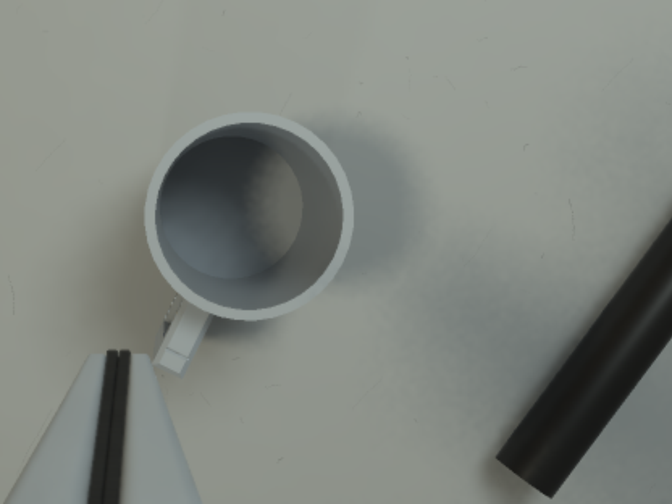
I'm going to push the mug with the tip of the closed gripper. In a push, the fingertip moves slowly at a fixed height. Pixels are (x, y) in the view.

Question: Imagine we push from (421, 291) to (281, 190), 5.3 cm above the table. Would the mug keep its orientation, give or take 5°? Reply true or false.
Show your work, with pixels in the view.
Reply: In the view, it goes mostly left.
The center of mass is at (230, 225). Projected to the push's height, it's at (234, 228).
The push's line passes above the center of mass.
Pushing left, above the center of mass, turns it counterclockwise.
Answer: false
